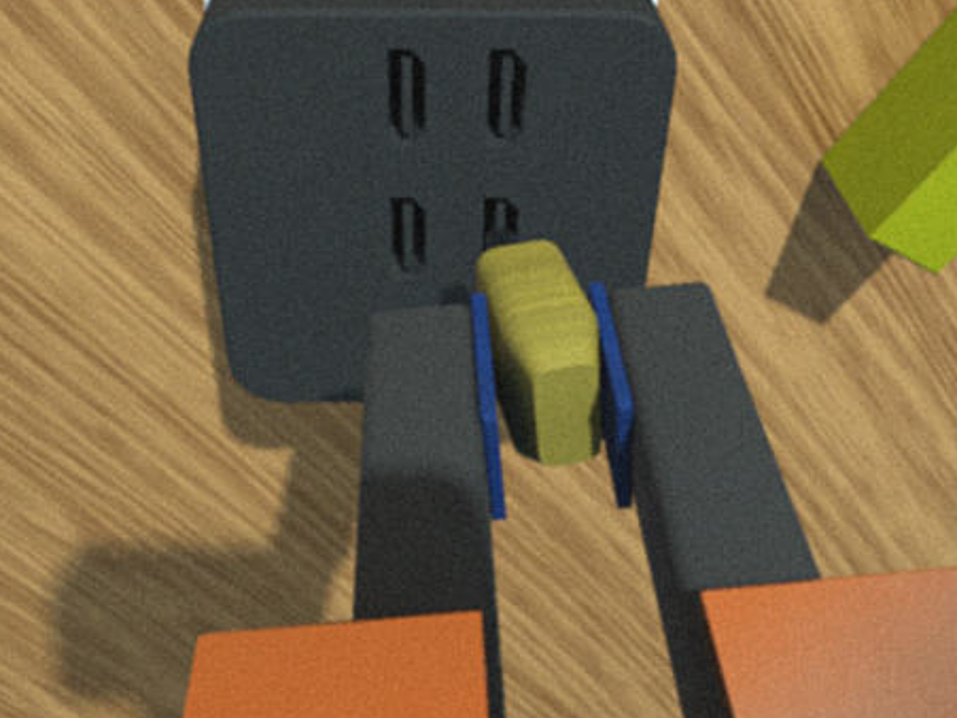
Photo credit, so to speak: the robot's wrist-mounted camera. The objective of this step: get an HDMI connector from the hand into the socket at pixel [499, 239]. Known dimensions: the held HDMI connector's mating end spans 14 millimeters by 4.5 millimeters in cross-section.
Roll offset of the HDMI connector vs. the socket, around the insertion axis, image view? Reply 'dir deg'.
ccw 6
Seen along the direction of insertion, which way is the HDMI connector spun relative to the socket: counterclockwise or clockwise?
It's spun counterclockwise.
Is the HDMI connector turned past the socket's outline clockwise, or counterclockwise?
counterclockwise
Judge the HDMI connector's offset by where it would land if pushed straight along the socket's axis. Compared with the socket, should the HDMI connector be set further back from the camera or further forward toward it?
Further back
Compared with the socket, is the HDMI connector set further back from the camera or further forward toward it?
Further forward
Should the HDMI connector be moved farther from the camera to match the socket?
Yes
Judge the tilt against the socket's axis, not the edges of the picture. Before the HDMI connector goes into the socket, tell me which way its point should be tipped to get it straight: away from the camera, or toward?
Toward
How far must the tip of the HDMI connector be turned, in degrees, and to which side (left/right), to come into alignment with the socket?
8 degrees, right
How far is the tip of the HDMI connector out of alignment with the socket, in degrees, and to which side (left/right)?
8 degrees, left
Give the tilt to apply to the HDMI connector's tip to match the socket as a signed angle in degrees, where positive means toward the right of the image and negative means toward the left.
+8°
